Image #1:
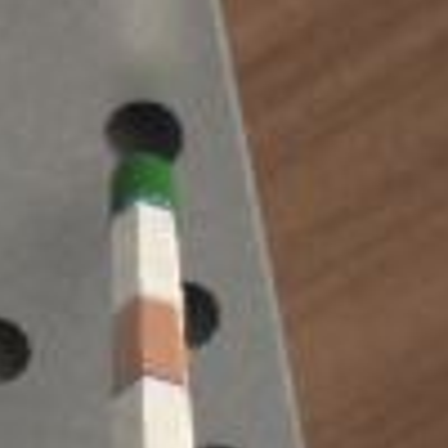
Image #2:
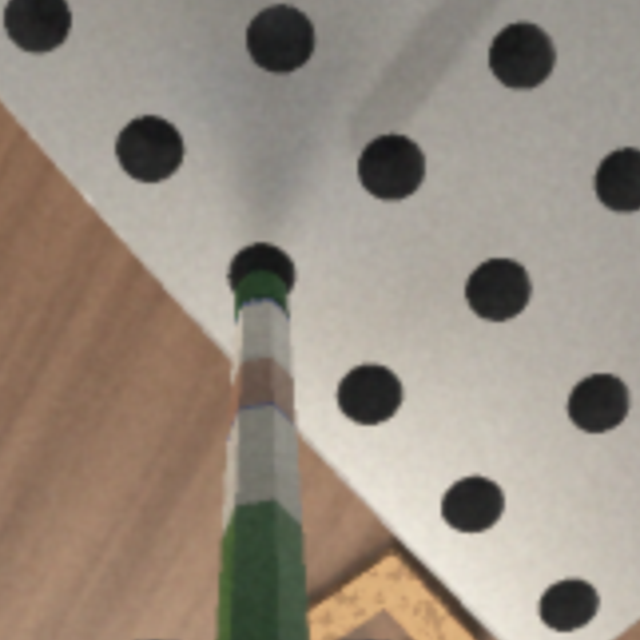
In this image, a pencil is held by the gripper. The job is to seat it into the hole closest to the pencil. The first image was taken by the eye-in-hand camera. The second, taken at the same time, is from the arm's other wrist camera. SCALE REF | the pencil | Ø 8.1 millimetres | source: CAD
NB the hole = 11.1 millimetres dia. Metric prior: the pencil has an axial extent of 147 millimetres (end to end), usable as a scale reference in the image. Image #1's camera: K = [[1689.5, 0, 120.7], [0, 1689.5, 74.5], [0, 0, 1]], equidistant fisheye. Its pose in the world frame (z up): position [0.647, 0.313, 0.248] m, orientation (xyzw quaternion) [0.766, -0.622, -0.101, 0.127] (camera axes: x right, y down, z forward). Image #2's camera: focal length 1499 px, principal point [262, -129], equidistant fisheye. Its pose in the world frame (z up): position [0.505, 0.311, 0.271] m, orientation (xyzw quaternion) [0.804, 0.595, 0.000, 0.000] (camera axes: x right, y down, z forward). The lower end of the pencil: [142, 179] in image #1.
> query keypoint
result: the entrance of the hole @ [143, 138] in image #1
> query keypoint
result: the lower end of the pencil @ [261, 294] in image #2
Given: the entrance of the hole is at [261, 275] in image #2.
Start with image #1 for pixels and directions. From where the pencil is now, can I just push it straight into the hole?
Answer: Yes. It's lined up and straight, so slide it straight in.
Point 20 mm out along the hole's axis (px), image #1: [145, 195]
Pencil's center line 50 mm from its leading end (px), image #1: [149, 365]
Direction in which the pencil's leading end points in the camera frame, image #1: [0.00, -0.32, 0.95]
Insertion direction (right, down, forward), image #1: [0.00, -0.32, 0.95]
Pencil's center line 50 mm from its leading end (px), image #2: [261, 407]
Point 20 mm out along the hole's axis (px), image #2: [261, 310]
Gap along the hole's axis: 13 mm
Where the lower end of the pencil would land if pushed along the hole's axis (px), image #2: [261, 271]
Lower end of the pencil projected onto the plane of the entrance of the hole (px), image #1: [140, 142]
